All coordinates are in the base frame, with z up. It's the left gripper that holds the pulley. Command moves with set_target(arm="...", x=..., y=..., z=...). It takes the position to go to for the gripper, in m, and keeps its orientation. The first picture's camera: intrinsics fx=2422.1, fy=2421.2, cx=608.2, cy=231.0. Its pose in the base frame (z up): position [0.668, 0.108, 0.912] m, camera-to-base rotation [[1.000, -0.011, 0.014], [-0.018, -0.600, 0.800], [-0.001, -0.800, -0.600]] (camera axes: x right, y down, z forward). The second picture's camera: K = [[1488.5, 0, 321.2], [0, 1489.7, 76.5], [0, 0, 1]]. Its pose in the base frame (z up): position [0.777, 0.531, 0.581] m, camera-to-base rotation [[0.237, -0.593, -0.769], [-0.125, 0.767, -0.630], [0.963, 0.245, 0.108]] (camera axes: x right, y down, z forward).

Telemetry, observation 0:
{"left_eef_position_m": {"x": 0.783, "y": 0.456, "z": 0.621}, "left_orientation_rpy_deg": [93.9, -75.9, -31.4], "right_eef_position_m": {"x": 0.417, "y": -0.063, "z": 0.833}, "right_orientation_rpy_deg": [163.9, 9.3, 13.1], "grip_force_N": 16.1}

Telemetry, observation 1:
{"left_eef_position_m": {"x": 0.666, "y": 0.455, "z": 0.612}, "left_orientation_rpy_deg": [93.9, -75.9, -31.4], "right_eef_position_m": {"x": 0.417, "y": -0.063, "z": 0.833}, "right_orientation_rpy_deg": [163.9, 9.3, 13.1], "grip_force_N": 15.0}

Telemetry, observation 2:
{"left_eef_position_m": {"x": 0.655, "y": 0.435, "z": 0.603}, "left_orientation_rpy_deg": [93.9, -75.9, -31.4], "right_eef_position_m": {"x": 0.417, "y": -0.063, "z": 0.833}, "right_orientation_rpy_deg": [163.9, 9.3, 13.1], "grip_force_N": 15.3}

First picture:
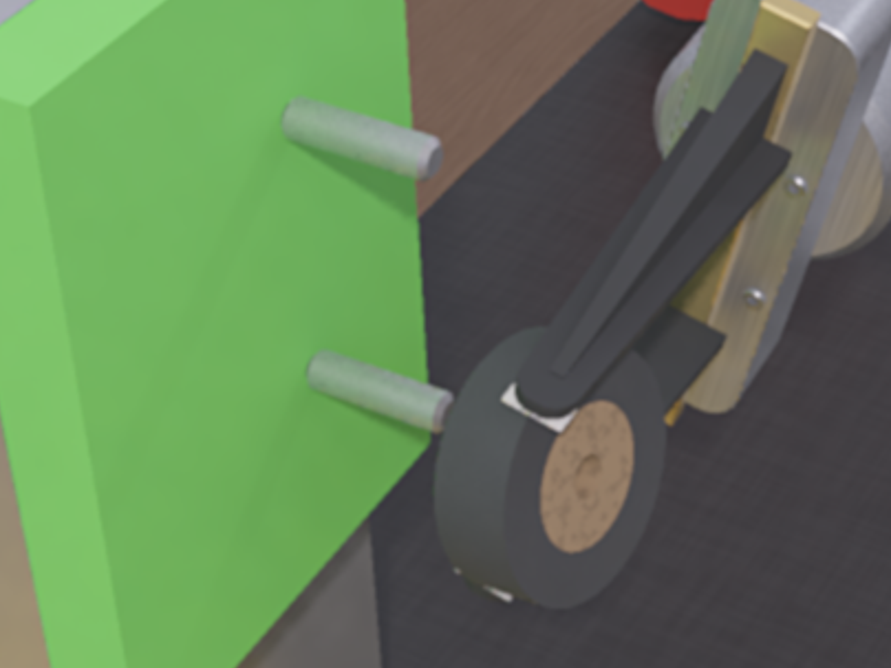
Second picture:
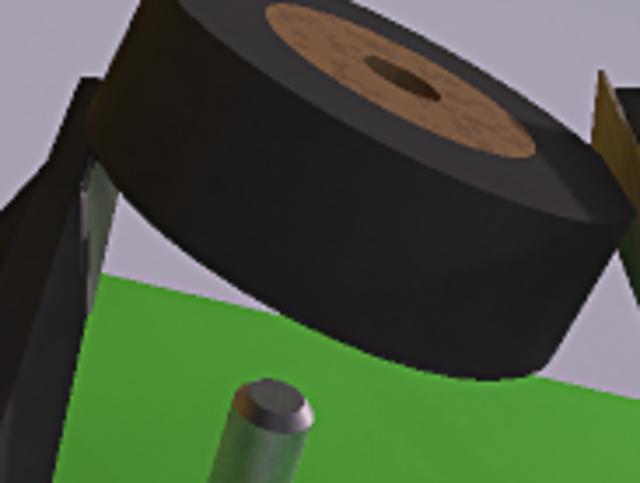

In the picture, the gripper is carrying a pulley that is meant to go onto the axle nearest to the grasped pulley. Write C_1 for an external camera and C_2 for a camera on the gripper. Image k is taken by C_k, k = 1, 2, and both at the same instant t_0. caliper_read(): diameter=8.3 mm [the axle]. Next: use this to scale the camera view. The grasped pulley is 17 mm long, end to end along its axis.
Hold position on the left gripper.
set_target(arm="left", x=0.655, y=0.435, z=0.603)
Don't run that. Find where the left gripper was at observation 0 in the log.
{"x": 0.783, "y": 0.456, "z": 0.621}
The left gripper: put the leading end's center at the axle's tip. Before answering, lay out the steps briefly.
Now at {"x": 0.655, "y": 0.435, "z": 0.603}
Move by {"x": -0.013, "y": 0.012, "z": 0.000}
x: 0.655 - 0.013 = 0.642
y: 0.435 + 0.012 = 0.447
z: 0.603 + 0.000 = 0.603
Answer: set_target(arm="left", x=0.642, y=0.447, z=0.603)
